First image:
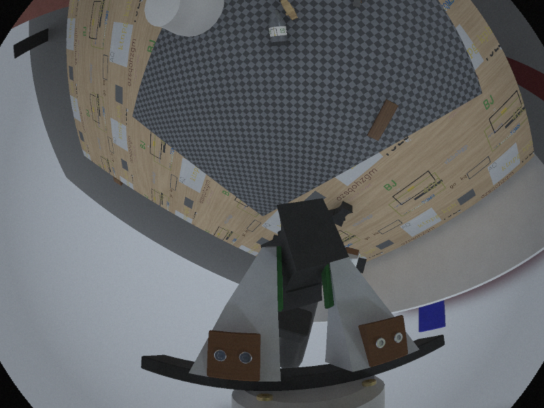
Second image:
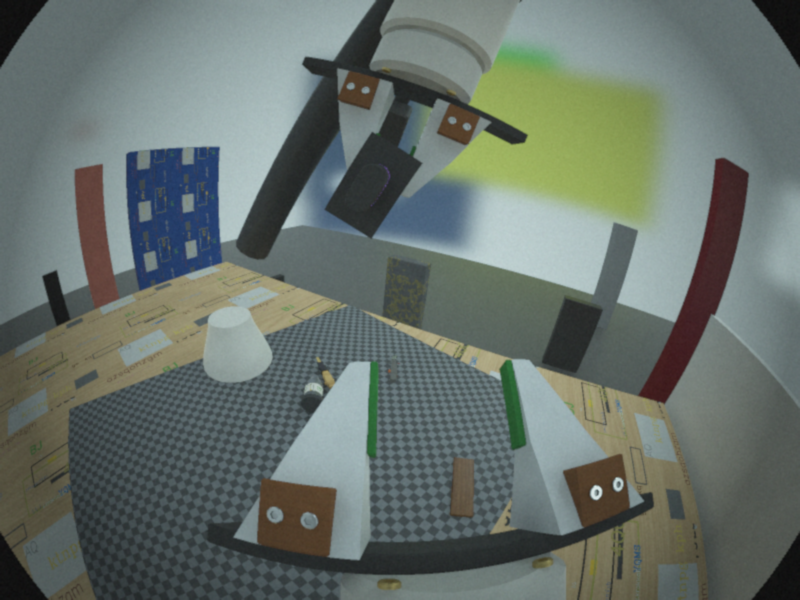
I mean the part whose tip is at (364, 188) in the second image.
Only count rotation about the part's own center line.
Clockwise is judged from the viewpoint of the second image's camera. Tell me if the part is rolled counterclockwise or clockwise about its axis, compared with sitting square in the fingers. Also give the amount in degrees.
clockwise, 13°
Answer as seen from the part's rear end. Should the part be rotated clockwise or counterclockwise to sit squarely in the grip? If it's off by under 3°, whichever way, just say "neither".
clockwise
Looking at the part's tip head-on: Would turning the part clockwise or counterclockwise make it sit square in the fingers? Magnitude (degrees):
counterclockwise, 13°
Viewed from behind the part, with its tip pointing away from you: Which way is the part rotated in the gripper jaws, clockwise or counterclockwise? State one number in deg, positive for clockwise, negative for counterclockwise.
-13
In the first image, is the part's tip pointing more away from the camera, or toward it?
away
